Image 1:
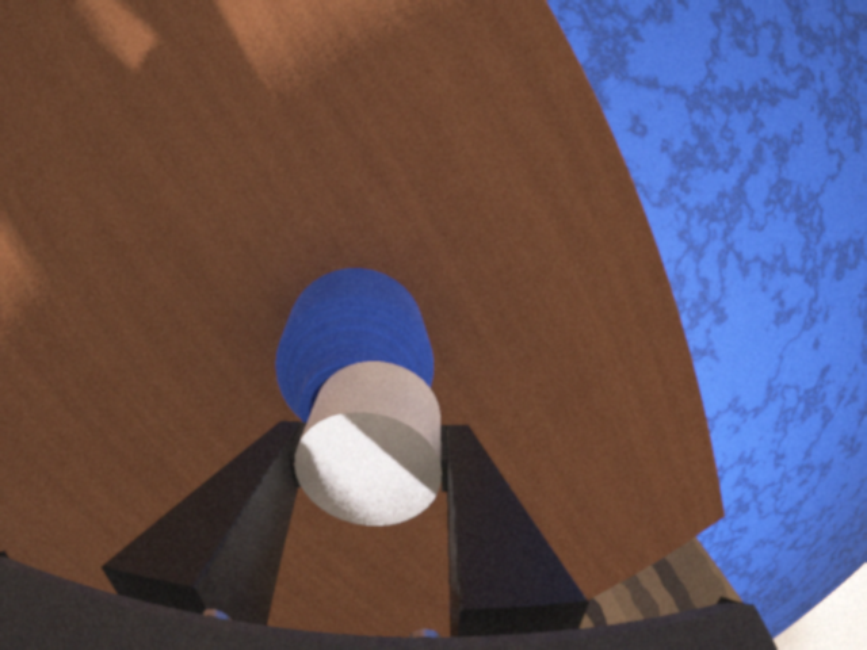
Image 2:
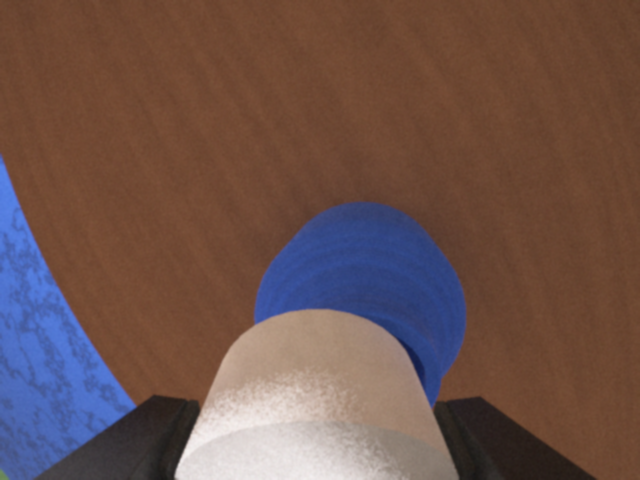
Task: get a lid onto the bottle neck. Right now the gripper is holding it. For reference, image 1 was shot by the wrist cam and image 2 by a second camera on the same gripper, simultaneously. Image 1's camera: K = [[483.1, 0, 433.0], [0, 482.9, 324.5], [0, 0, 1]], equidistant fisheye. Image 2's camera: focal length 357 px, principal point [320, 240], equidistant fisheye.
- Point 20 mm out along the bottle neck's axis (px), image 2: [350, 454]
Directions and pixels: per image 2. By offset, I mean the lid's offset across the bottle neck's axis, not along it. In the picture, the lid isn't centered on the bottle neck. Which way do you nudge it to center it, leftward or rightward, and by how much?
Rightward, 7.9 mm
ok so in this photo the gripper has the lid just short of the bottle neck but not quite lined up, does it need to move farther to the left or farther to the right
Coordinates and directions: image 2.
farther to the right
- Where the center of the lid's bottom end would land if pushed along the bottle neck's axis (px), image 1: [376, 410]
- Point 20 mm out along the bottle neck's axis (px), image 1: [353, 446]
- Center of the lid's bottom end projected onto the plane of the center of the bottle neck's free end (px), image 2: [319, 386]
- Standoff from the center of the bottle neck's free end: 4.1 mm
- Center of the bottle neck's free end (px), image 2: [355, 388]
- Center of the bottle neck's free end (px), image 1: [353, 411]
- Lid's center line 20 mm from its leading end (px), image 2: [316, 469]
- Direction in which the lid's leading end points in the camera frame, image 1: [0.00, -0.37, 0.93]
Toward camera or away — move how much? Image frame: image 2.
0.7 mm toward the camera.
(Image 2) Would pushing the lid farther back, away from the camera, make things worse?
Yes
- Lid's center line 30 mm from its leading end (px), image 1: [367, 474]
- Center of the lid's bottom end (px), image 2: [316, 397]
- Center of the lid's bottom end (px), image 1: [377, 417]
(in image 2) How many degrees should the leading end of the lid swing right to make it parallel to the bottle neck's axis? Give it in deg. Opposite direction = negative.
8
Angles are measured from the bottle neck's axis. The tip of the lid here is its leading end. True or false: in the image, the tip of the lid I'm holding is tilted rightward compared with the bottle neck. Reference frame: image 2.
False
